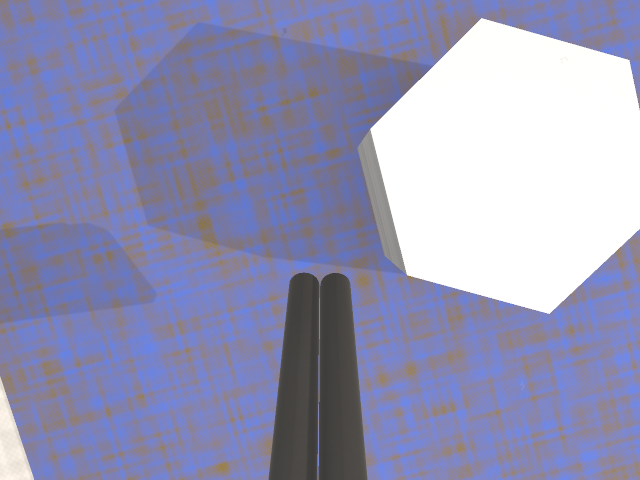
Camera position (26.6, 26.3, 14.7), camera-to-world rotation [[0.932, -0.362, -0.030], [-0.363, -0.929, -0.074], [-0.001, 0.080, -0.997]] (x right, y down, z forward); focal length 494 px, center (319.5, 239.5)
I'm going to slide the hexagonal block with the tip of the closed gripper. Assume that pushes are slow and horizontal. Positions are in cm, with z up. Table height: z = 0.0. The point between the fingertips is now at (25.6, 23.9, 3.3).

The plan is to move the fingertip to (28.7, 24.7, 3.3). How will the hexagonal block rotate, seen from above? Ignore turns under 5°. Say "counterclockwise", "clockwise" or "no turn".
no turn
